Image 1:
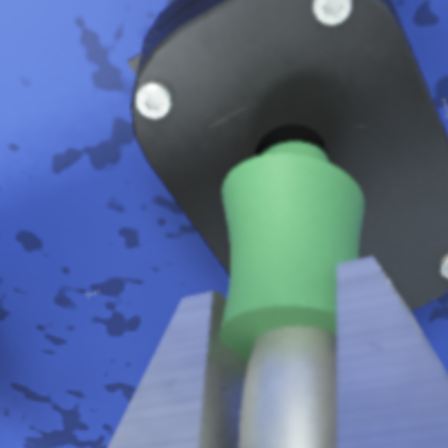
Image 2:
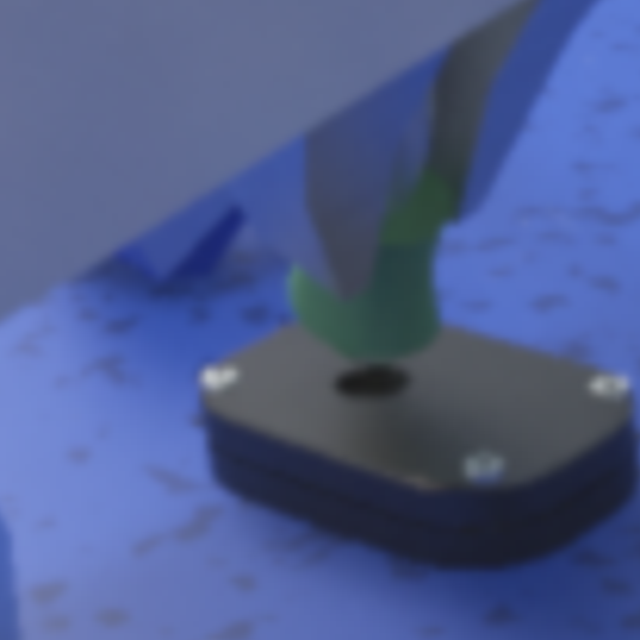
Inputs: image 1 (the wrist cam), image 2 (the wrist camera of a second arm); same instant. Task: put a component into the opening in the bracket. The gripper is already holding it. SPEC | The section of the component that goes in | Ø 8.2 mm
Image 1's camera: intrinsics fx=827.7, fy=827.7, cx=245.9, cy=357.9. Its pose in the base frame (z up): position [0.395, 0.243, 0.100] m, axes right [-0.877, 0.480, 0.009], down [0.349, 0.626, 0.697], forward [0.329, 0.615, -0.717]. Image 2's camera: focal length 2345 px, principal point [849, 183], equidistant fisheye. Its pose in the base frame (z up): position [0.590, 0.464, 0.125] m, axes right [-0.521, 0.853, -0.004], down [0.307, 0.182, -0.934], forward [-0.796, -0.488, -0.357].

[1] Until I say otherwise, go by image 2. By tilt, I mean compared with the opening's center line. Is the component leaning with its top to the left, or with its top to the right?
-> Top to the right
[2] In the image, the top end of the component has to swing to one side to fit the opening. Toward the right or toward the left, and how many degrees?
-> Toward the left, 6°
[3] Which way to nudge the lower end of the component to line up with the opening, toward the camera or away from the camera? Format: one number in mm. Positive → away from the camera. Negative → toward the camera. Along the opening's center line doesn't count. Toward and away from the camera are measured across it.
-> -2.1
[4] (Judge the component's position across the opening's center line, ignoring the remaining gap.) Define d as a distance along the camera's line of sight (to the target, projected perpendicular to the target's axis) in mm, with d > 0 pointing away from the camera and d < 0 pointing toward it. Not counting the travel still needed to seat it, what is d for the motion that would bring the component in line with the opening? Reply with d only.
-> -2.1
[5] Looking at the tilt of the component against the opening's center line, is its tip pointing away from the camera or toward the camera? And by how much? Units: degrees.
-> 23 deg away
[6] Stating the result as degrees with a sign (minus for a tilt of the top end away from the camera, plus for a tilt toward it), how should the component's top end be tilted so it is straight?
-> -23°
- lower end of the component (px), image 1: [293, 163]
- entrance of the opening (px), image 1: [291, 158]
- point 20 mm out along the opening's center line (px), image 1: [300, 258]
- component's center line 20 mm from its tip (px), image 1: [296, 319]
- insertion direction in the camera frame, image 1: [-0.01, -0.70, 0.72]
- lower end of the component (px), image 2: [362, 337]
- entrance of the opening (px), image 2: [372, 381]
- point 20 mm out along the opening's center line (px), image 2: [357, 218]
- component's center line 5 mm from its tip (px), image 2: [364, 306]
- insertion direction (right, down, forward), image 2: [0.00, 0.93, 0.36]
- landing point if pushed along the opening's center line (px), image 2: [366, 374]
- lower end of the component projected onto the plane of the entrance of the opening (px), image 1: [291, 142]
